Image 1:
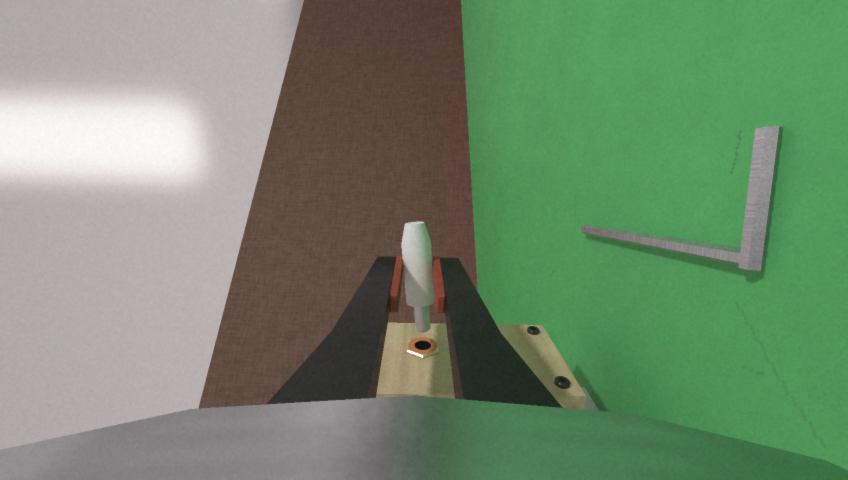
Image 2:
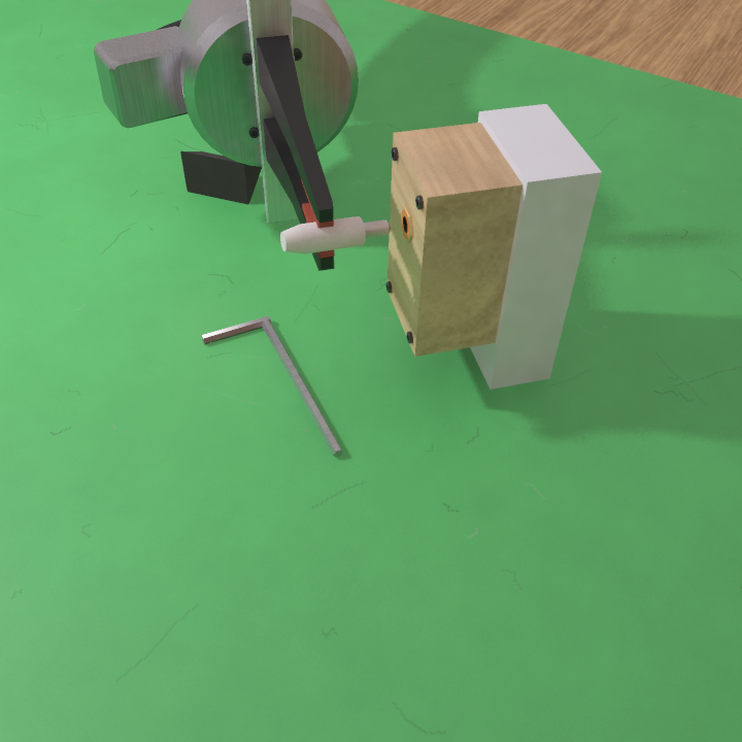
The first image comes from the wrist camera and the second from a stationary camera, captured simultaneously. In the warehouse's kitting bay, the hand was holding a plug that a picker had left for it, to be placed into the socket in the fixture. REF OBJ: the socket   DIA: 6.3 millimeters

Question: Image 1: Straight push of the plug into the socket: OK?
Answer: Not yet. Swing the plug's rear end 6 deg right and 7 deg to the near side, pivoting on its leading end. Then slide it straight in.
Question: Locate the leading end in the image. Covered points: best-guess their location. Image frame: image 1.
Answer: x=423, y=330
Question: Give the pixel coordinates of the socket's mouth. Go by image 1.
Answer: x=422, y=345
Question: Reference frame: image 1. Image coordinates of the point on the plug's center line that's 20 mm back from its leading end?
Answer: x=418, y=277
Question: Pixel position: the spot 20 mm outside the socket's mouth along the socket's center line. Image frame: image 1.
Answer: x=423, y=296
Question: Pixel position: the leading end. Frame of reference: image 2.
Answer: x=388, y=227
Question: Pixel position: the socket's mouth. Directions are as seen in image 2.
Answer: x=405, y=224
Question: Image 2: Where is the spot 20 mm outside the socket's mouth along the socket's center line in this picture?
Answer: x=351, y=232
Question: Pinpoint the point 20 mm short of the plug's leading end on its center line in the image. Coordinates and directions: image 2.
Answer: x=336, y=234
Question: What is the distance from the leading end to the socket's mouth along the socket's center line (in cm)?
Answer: 0.64
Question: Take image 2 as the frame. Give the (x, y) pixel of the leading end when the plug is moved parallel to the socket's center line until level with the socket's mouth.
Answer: x=405, y=224
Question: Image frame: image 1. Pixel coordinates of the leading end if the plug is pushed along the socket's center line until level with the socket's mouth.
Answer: x=422, y=345
